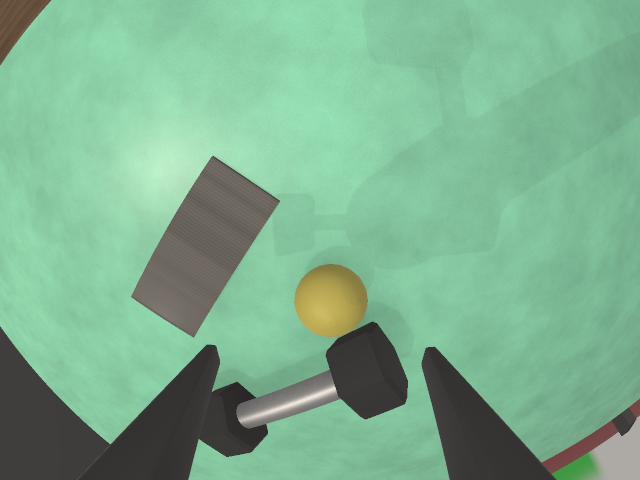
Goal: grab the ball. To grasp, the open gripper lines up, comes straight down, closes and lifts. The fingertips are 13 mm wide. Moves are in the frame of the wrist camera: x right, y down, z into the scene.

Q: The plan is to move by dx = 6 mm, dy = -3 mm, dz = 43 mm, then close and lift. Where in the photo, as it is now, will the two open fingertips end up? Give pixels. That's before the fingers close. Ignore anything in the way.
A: (249, 323) and (410, 324)

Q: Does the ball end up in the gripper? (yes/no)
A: no
